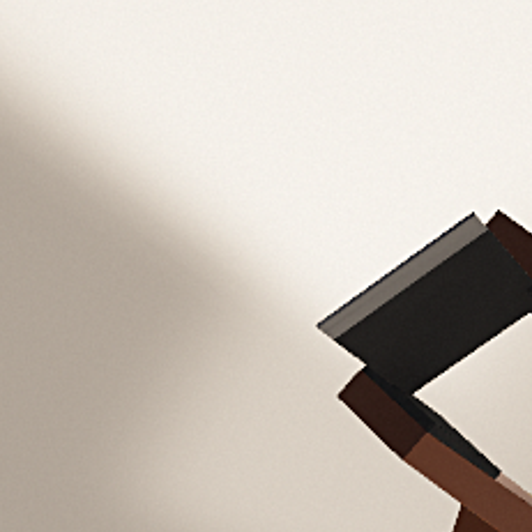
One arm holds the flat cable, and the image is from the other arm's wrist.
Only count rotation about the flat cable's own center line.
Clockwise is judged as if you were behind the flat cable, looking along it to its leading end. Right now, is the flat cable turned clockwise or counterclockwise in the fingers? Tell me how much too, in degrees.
17 degrees counterclockwise
